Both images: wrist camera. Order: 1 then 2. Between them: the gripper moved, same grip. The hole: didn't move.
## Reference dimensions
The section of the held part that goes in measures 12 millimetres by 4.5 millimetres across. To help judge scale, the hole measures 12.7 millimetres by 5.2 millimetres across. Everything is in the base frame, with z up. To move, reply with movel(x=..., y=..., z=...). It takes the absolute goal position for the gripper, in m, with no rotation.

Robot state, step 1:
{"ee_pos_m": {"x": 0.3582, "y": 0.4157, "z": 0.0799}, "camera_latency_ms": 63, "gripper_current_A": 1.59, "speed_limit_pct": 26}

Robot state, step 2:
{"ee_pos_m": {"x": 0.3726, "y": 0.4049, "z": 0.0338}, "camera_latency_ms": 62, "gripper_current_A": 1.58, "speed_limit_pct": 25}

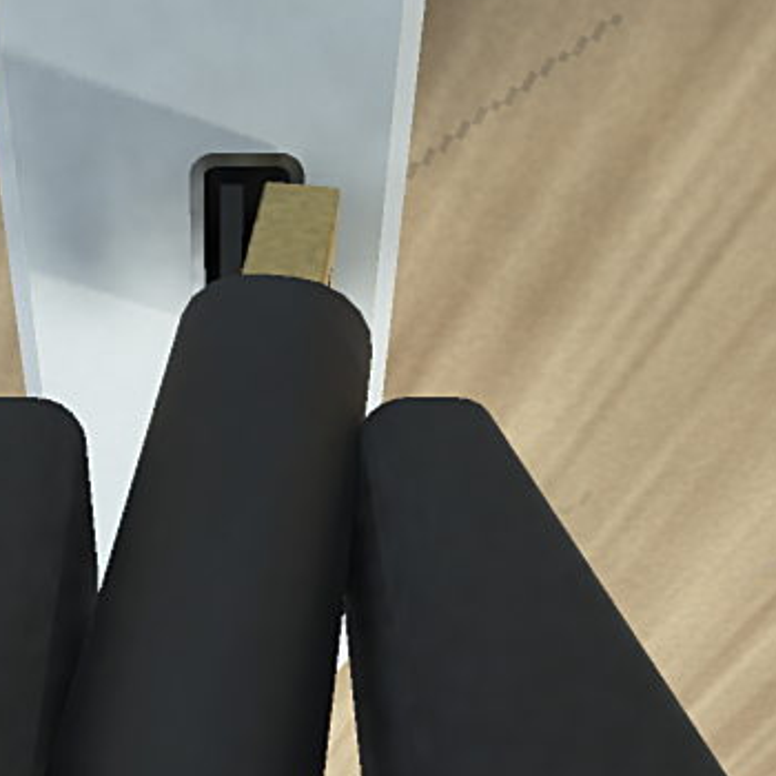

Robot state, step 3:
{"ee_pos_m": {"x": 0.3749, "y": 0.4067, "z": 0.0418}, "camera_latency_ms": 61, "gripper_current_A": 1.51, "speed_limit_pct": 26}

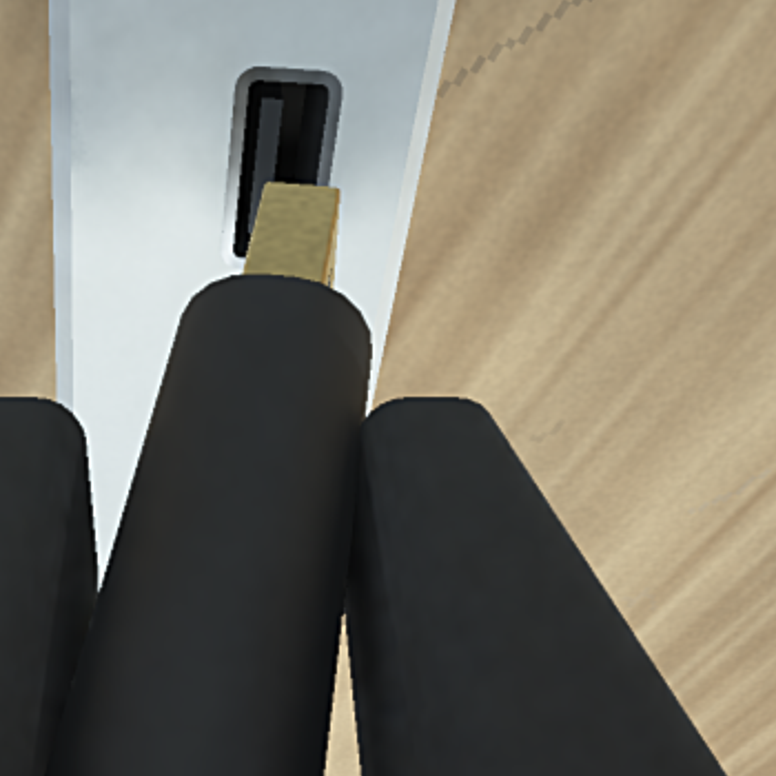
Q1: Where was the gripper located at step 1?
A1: {"x": 0.3582, "y": 0.4157, "z": 0.0799}
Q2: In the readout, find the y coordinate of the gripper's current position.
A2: 0.4067 m
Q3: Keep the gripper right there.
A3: movel(x=0.3749, y=0.4067, z=0.0418)
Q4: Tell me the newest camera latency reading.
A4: 61 ms
